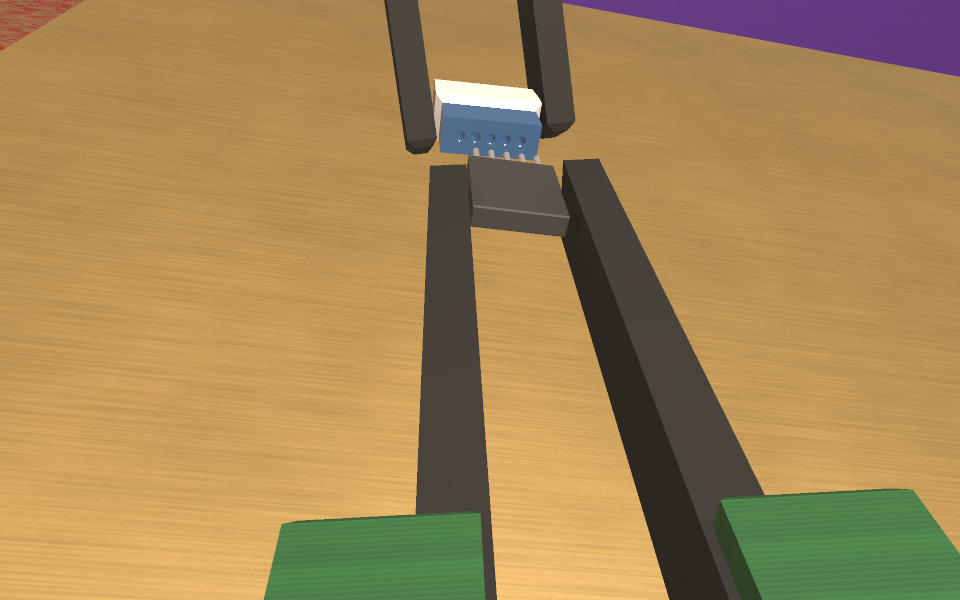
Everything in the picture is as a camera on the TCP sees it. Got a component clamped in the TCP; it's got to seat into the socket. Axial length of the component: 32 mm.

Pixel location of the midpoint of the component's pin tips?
(506, 154)

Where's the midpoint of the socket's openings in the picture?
(490, 139)

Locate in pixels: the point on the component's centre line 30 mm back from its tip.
(518, 216)

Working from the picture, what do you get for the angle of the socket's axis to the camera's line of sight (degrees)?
22°

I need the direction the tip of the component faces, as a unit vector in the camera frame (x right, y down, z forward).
[-0.05, -0.58, 0.82]

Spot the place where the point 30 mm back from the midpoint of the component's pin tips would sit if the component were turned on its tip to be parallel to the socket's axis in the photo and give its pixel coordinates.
(524, 216)

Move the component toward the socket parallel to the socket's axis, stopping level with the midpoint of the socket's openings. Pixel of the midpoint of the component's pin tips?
(504, 149)

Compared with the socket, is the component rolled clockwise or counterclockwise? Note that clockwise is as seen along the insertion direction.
clockwise

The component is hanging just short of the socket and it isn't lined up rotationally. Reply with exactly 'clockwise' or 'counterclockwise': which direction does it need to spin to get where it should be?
counterclockwise

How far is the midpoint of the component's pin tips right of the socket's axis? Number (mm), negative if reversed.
2.4

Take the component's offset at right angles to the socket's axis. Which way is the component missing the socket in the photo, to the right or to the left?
It's missing it to the right.

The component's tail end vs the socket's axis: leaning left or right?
left

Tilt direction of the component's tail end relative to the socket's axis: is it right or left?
left

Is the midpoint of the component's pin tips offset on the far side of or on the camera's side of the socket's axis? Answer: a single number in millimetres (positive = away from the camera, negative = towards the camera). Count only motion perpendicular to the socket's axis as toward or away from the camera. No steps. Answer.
3.5

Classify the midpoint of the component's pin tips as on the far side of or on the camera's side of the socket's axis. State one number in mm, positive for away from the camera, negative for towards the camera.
3.5

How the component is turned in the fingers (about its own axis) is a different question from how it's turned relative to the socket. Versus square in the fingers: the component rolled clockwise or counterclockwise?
clockwise

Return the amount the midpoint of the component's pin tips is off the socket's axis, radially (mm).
4.2 mm
